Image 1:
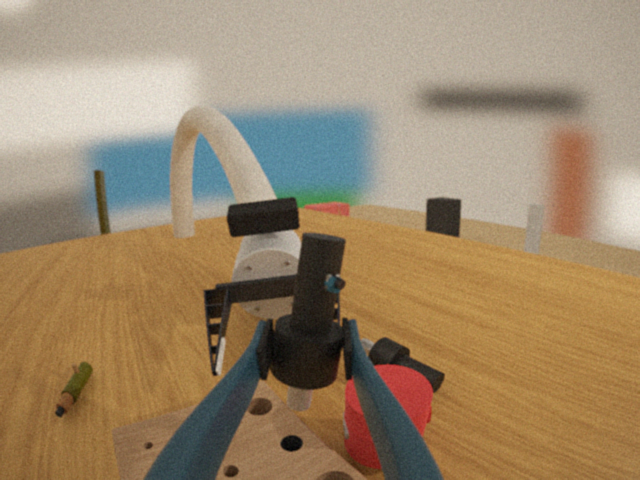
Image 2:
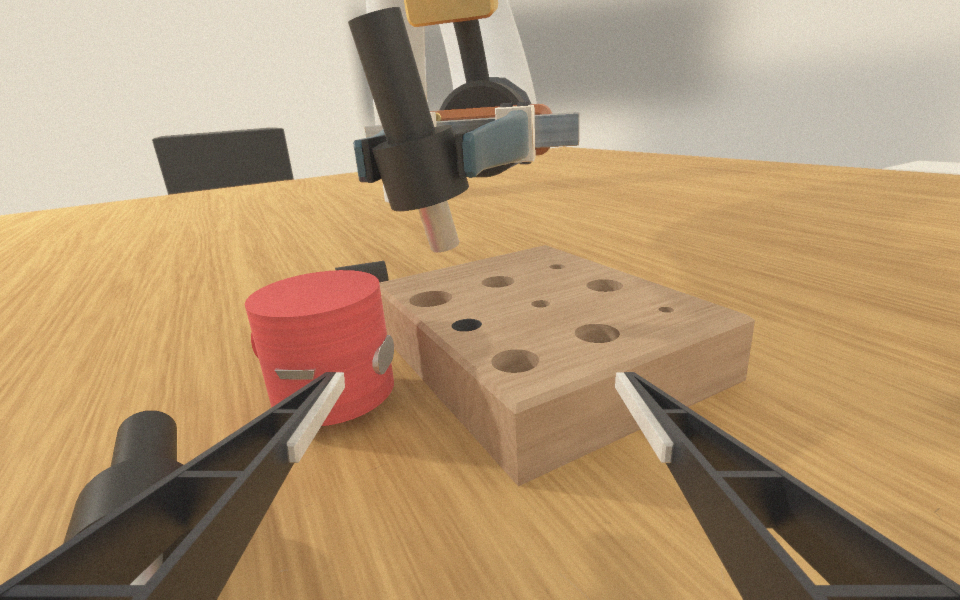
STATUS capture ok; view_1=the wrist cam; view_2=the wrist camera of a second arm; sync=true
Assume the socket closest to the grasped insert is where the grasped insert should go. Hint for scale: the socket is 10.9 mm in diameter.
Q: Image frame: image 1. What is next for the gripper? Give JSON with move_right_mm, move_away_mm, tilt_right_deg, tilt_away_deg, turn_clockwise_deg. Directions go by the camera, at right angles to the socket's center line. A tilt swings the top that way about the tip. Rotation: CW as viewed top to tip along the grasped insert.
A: {"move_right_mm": -5.3, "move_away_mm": 1.9, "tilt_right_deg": -11, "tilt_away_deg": -4, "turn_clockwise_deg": 0}

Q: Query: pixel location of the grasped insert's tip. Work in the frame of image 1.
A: (298, 404)

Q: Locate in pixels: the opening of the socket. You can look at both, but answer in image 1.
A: (291, 443)

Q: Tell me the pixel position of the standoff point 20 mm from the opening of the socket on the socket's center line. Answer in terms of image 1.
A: (287, 417)

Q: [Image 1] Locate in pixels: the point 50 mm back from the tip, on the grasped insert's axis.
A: (314, 299)

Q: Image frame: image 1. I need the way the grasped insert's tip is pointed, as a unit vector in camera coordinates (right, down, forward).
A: [-0.15, 0.98, 0.13]

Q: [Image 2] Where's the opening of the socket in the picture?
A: (466, 324)

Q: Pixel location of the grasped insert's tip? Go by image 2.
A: (445, 246)

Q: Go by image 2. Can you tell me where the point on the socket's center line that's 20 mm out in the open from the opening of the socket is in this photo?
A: (462, 274)

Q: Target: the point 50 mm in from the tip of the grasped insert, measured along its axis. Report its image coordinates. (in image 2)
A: (400, 100)

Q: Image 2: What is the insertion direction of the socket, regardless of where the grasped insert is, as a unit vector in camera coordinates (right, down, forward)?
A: [0.07, 0.93, 0.37]

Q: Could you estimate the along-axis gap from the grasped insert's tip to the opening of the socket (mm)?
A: 30.1 mm

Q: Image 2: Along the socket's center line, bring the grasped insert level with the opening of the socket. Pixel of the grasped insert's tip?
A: (452, 323)

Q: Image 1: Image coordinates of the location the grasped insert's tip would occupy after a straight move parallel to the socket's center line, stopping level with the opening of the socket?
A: (302, 445)
